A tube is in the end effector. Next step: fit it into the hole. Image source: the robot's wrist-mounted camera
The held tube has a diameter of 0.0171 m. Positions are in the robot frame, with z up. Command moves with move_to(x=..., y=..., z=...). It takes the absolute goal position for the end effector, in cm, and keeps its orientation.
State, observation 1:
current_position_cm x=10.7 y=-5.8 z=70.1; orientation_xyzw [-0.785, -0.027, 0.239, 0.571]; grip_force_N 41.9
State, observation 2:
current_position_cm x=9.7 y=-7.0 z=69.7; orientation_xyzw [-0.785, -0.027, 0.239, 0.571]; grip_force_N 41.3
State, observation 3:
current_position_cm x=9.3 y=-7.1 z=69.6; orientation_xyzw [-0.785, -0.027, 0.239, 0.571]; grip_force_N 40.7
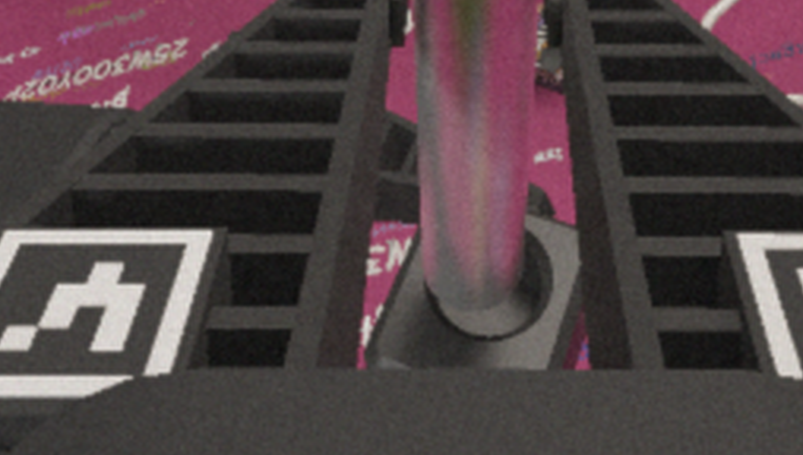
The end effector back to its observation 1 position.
move_to(x=10.7, y=-5.8, z=70.1)
